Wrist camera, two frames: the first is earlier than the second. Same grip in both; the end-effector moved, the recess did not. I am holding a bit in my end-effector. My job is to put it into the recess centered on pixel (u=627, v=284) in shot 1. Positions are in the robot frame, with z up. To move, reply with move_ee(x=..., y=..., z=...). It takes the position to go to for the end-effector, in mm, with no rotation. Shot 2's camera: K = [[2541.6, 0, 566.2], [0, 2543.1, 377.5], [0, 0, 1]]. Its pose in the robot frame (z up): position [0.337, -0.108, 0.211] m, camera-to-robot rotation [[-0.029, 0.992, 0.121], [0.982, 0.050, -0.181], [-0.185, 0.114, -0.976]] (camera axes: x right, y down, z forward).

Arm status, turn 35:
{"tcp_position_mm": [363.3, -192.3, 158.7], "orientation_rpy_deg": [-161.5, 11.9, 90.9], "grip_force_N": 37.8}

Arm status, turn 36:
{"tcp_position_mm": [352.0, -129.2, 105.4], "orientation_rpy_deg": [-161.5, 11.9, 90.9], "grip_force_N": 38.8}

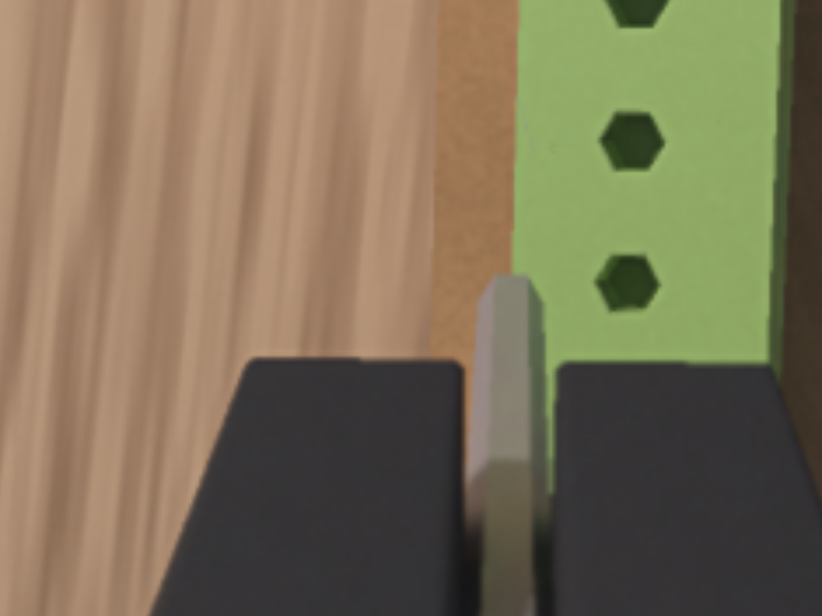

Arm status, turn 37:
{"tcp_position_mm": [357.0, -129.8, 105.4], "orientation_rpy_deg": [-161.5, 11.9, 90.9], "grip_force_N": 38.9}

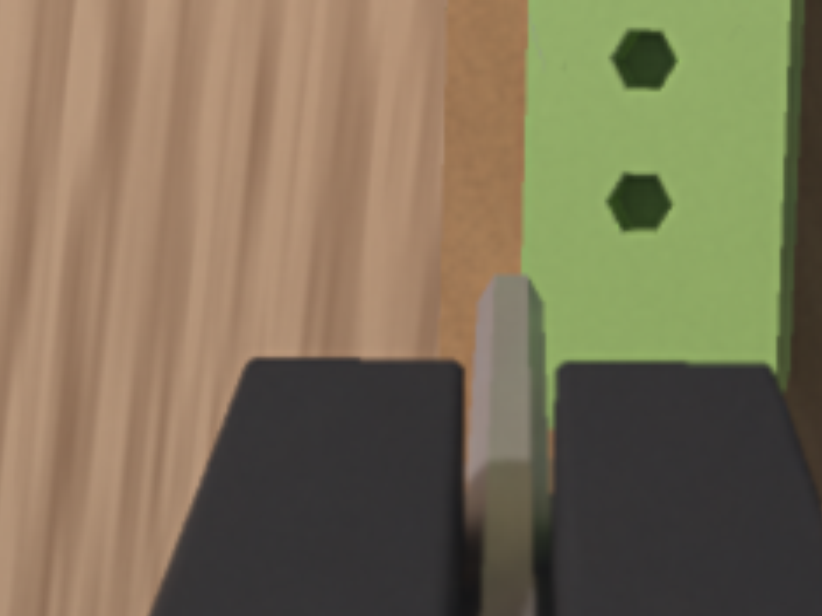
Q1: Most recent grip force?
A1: 38.9 N
